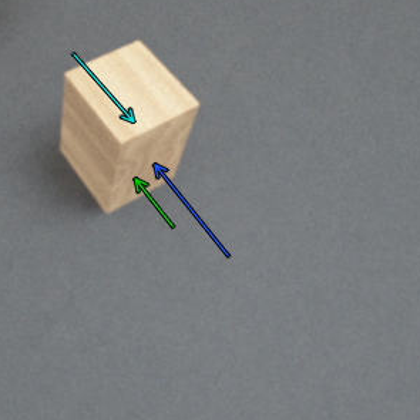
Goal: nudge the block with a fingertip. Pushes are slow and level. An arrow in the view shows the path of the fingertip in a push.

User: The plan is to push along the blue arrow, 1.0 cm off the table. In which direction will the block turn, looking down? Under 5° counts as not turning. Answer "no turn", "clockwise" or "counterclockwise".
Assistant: counterclockwise
